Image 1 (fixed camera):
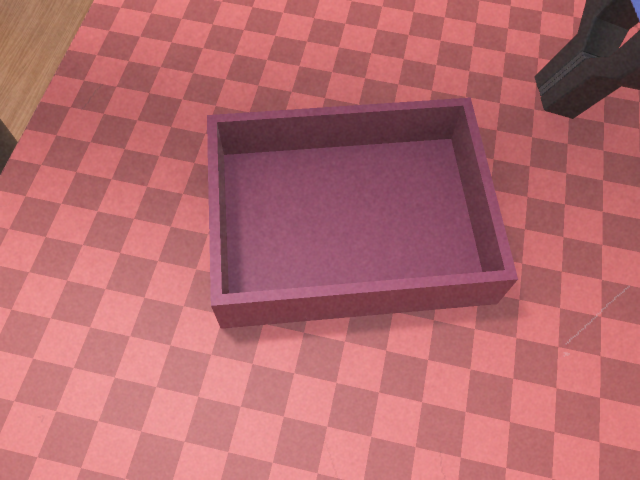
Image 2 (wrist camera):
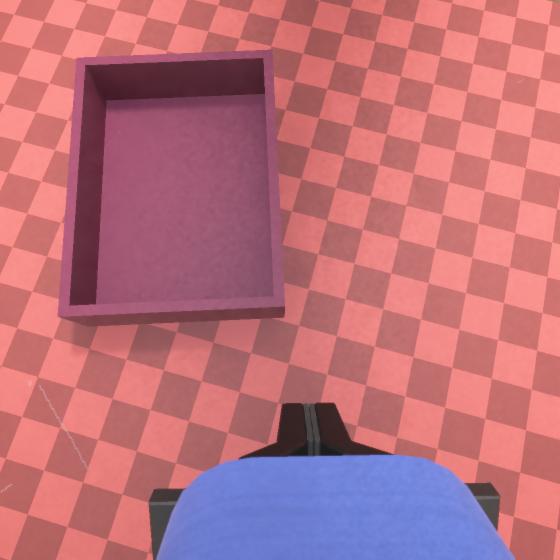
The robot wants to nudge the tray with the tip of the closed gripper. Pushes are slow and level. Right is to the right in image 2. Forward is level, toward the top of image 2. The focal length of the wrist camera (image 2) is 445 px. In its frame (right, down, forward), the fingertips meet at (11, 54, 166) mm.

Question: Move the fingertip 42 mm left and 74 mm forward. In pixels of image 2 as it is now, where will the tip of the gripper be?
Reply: (203, 236)

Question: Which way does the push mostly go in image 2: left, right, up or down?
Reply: up

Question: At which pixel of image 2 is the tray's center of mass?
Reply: (182, 192)

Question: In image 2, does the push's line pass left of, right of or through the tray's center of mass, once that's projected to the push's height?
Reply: Through it

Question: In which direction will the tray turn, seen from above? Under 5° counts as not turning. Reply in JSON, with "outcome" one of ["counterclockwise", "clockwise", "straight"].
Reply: {"outcome": "straight"}
